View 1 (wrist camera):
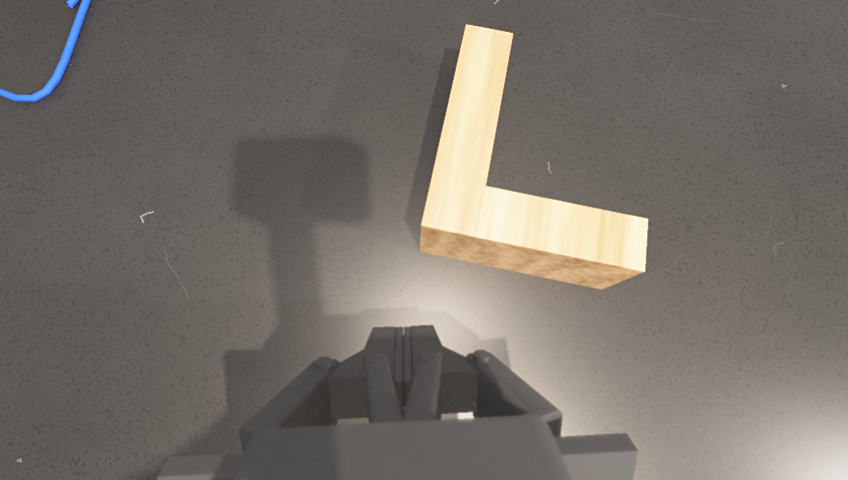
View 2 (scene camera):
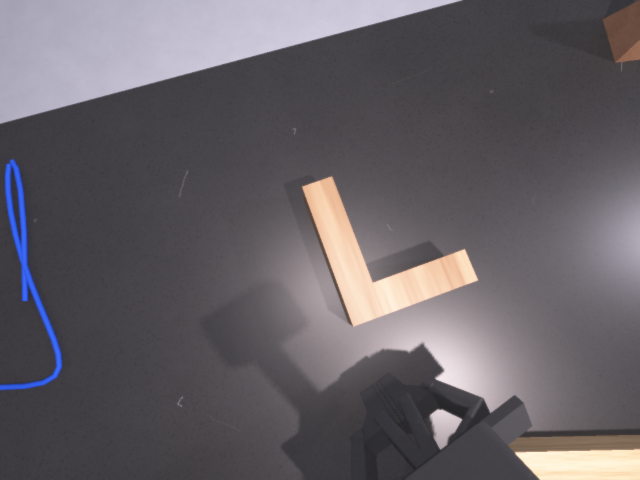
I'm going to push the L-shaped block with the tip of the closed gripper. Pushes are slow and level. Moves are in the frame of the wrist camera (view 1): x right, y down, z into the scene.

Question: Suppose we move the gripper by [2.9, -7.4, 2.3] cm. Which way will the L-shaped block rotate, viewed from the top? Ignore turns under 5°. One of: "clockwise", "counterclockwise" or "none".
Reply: clockwise
